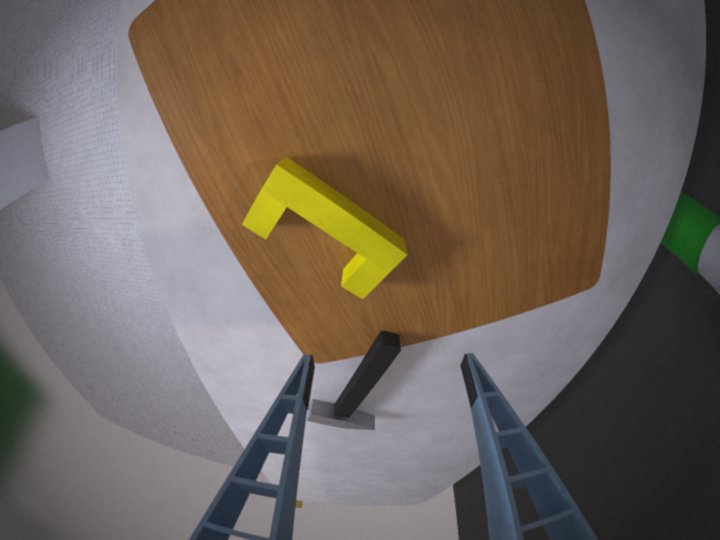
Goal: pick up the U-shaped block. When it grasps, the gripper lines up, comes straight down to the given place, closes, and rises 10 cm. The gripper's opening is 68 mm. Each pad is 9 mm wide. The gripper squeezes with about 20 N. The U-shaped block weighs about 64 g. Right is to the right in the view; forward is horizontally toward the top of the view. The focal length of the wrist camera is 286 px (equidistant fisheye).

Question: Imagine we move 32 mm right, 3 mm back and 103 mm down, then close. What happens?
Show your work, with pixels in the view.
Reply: Open fingertips: [378, 250] and [467, 251]
Their height above the table: 4 mm
Way in: a finger hits the U-shaped block at [378, 266].
Answer: A finger hits the U-shaped block on the way in.

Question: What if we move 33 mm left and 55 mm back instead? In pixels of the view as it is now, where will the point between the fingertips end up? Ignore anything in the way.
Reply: [325, 415]

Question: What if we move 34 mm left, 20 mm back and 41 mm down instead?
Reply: [326, 327]

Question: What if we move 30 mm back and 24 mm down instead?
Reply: [383, 360]

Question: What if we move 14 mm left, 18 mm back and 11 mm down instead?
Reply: [359, 366]

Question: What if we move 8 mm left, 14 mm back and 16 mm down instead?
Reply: [370, 354]

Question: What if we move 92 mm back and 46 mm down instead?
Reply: [378, 386]

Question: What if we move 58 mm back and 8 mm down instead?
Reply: [381, 407]

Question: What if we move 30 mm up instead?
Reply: [392, 422]
